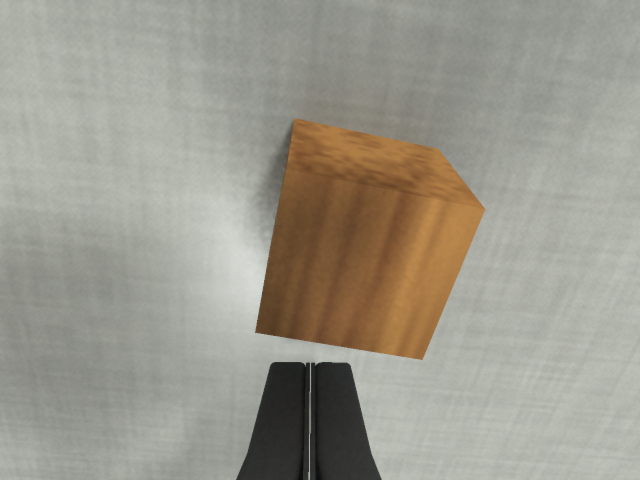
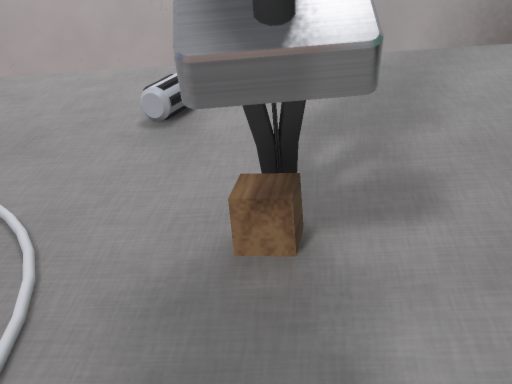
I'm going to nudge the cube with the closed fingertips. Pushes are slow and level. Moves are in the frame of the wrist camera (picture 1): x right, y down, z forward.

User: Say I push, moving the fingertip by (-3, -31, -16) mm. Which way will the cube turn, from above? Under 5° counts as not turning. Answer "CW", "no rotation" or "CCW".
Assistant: CW
